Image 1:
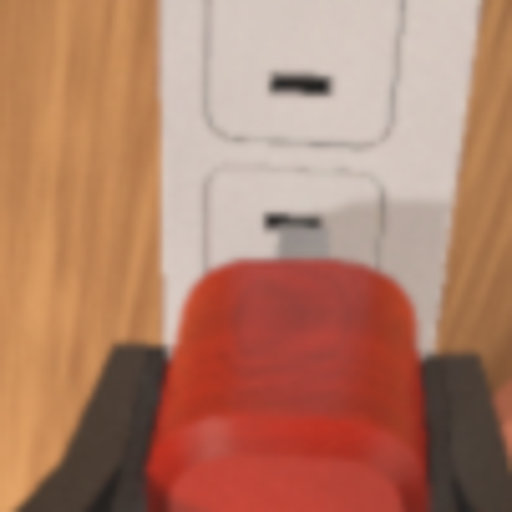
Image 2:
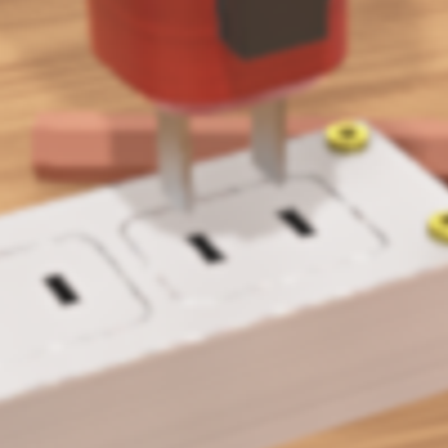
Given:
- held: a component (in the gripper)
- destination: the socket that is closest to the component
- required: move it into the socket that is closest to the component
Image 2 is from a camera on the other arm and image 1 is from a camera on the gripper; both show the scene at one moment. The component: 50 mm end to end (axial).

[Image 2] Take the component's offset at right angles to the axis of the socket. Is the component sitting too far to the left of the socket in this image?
Yes
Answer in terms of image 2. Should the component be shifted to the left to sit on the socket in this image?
No
